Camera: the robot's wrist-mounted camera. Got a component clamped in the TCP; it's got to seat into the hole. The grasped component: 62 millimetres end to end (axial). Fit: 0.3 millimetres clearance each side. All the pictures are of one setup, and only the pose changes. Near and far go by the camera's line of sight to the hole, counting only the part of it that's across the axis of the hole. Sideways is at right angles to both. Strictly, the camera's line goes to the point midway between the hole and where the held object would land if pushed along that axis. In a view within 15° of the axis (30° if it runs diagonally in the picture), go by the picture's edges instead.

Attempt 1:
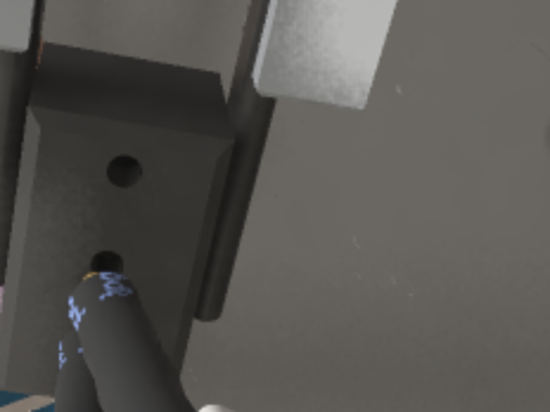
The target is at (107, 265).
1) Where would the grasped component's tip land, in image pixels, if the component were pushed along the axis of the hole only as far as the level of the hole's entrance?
(96, 262)

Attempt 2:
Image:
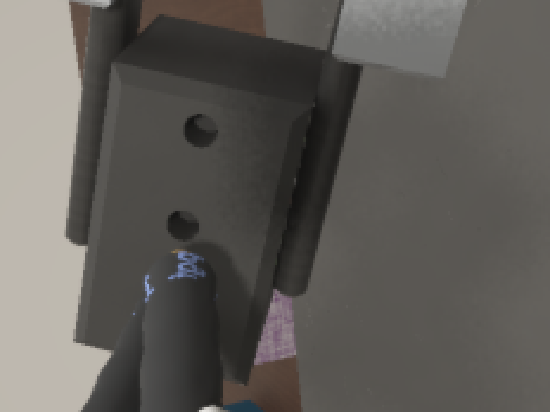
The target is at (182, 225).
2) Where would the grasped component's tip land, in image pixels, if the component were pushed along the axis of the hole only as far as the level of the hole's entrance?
(194, 232)

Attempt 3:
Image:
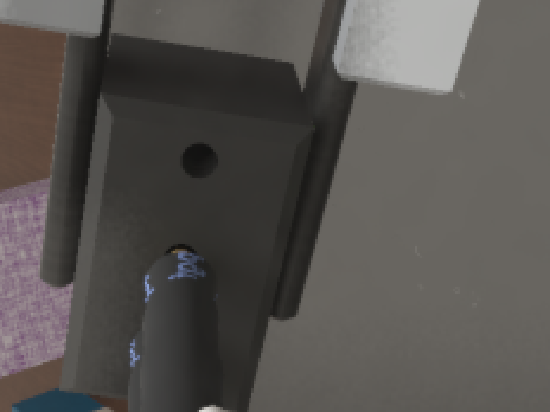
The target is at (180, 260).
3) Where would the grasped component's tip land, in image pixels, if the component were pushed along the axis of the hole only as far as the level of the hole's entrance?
(180, 260)

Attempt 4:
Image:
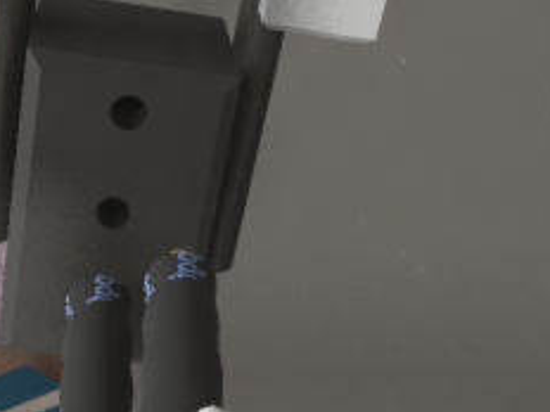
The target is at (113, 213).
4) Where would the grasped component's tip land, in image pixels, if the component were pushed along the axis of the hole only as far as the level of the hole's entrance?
(179, 246)

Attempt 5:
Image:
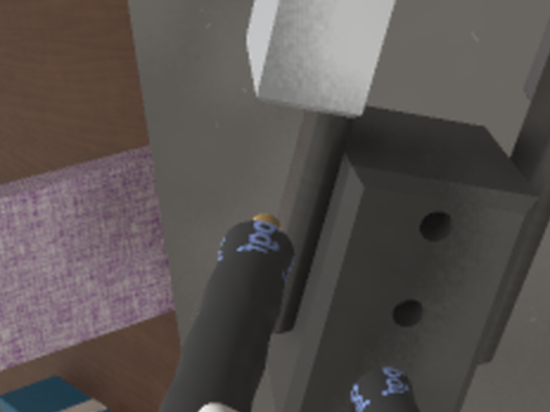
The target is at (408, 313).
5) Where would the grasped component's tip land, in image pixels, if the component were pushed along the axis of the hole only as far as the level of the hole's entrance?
(259, 191)

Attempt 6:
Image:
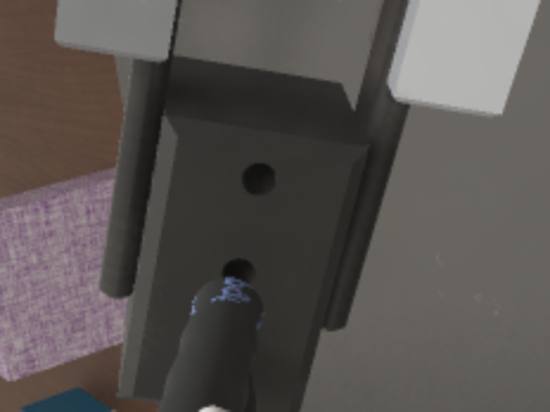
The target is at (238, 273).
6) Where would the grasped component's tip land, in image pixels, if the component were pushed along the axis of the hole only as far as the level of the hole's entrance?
(232, 271)

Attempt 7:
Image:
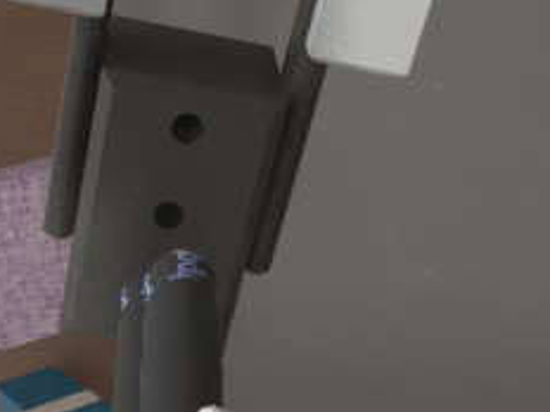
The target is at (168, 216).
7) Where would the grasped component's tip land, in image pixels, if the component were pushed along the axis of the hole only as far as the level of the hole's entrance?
(180, 195)

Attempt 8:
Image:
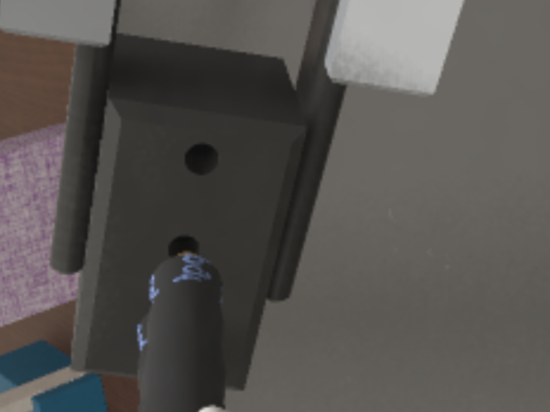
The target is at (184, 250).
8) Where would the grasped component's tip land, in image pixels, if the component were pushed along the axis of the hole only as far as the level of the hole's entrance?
(184, 227)
